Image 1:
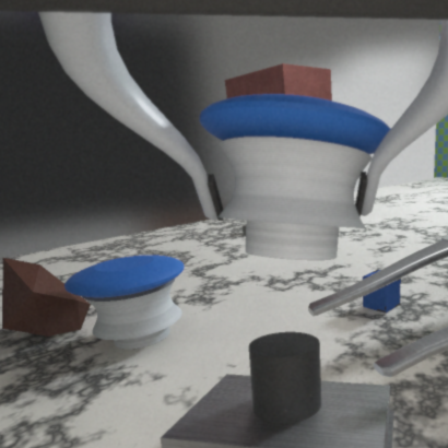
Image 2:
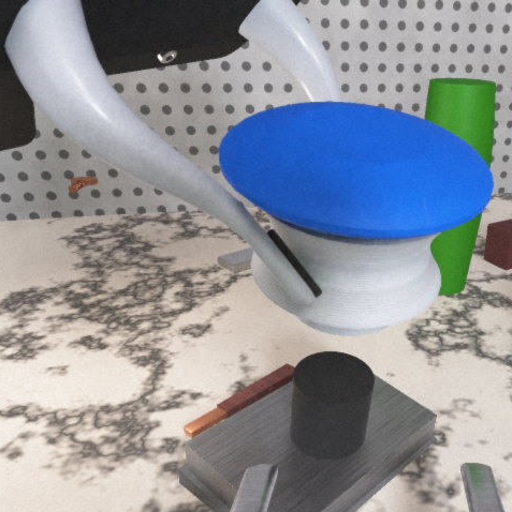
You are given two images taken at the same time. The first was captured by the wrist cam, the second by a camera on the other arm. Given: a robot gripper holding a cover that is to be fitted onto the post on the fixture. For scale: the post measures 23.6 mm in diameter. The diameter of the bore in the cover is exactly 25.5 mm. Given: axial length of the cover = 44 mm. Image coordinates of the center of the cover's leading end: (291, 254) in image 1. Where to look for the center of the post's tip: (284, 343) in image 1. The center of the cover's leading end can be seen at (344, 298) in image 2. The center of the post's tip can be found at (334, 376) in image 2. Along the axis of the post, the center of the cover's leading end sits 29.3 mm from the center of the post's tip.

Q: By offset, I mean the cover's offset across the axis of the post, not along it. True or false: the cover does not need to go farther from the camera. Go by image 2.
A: False
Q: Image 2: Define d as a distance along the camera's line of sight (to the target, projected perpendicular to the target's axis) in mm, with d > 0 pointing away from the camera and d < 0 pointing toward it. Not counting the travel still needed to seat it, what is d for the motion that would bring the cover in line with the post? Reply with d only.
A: 4
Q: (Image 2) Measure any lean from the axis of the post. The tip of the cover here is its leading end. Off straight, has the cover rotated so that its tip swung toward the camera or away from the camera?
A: Away from the camera
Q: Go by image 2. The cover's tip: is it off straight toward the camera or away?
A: Away, by 6°.
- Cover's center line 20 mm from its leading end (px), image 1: (295, 191)
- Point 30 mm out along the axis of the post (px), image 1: (280, 253)
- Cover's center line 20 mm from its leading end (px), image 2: (352, 231)
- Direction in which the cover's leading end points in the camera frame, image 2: [-0.14, 0.76, 0.64]
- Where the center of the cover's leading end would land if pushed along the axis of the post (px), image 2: (334, 385)
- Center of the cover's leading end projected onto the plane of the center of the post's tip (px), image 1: (295, 340)
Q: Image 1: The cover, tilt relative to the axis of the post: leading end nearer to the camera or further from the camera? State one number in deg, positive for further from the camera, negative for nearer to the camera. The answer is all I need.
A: -2
